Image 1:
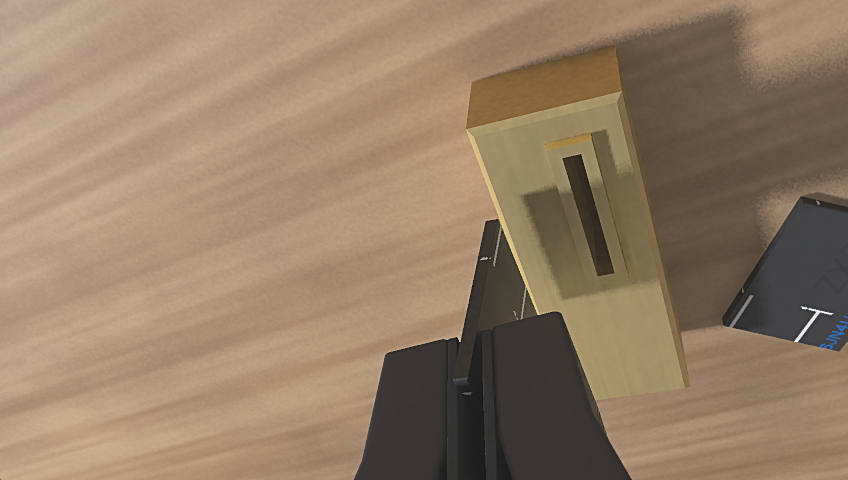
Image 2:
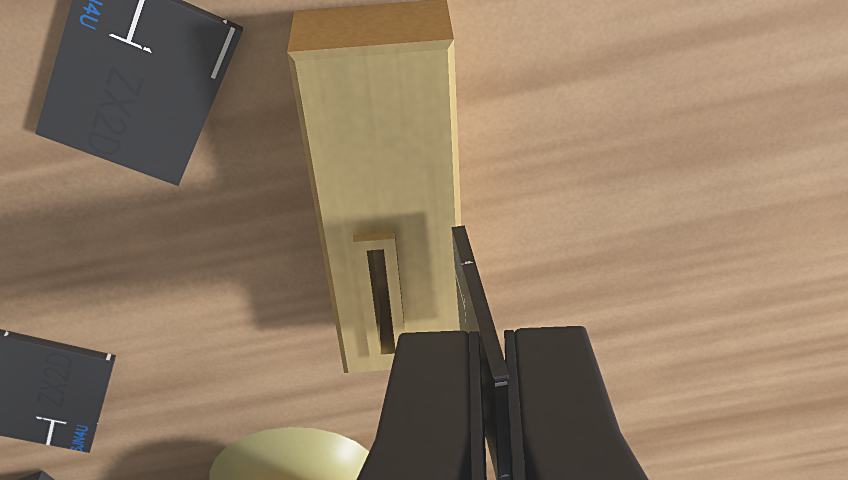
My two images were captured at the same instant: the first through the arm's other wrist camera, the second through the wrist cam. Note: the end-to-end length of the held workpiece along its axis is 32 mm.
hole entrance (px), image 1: (589, 218)
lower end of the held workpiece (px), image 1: (514, 273)
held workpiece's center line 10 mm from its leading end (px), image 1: (507, 318)
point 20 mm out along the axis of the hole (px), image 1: (596, 308)
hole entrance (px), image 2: (382, 304)
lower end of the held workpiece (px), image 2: (462, 281)
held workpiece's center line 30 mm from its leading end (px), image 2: (500, 424)
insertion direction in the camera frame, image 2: [-0.05, -0.62, 0.78]
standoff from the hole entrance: 2.6 mm
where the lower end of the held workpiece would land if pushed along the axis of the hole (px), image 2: (460, 271)
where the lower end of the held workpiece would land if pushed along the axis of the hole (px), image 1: (515, 263)
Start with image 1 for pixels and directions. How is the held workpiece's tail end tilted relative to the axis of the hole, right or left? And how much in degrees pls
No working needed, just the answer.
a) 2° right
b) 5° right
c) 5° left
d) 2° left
c
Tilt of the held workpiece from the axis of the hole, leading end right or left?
right
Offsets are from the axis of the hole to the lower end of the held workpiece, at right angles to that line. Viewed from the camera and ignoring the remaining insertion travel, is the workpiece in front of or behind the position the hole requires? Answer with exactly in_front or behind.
behind
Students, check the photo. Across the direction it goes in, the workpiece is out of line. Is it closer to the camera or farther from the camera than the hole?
Farther
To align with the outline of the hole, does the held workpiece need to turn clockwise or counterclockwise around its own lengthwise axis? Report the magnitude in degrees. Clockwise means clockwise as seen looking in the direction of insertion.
clockwise, 1°
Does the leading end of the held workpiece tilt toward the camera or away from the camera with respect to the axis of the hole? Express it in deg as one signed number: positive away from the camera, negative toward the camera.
-1
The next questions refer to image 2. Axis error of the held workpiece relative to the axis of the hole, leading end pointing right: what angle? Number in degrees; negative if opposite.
-5
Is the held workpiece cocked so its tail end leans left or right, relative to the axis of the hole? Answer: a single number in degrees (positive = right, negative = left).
5
